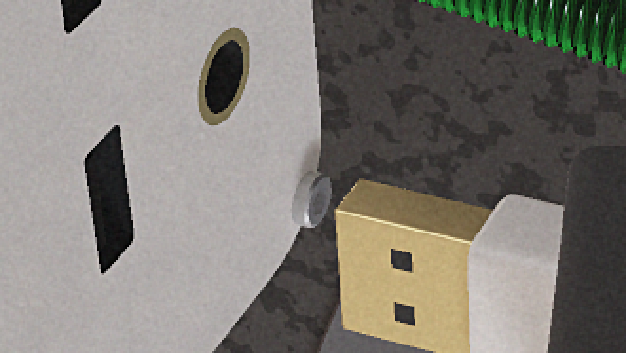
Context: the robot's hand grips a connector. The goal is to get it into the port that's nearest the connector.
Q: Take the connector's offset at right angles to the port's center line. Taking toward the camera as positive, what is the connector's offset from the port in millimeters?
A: 4 mm
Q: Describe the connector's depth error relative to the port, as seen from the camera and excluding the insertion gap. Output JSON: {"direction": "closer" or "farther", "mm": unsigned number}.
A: {"direction": "closer", "mm": 4}
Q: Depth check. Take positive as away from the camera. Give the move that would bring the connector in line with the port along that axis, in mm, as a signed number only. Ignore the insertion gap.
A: +4
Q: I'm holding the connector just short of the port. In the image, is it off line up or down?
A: up
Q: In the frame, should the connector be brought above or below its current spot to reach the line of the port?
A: Below
